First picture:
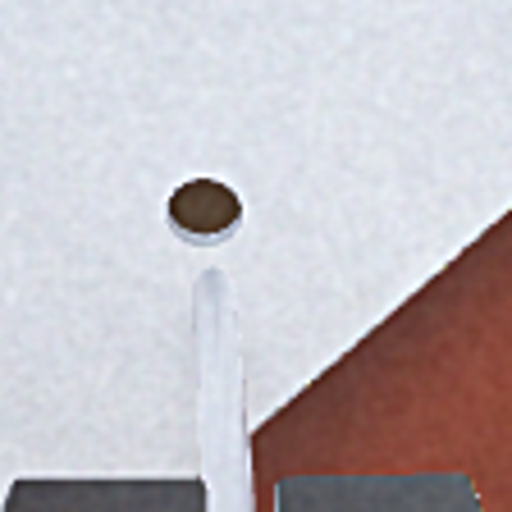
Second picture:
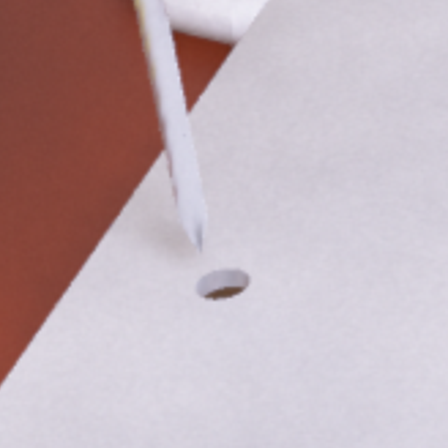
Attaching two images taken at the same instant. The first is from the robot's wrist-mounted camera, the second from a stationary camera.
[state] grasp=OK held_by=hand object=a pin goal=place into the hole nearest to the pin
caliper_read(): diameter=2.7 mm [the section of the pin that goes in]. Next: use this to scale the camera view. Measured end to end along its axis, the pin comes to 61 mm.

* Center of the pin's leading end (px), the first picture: x=212, y=267
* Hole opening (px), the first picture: x=204, y=213
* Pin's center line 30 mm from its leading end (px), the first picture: x=225, y=459
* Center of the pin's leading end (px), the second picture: x=199, y=250
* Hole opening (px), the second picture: x=222, y=284
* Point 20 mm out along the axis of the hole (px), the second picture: x=185, y=102
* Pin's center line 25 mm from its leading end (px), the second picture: x=156, y=39
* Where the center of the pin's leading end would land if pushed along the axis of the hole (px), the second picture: x=204, y=272
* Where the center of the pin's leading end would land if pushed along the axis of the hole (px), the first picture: x=212, y=251
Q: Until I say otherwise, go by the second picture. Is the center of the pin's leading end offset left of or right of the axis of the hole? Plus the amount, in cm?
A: Left, 0.1 cm
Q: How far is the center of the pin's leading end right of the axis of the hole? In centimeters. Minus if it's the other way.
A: -0.1
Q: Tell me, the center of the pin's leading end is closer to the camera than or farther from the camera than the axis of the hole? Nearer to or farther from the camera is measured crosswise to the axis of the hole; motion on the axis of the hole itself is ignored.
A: Farther
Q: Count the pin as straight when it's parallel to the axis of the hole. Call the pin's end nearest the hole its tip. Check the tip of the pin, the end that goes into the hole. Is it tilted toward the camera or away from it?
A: Away from it
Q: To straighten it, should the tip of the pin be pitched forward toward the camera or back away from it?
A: The tip should be pitched forward toward the camera.
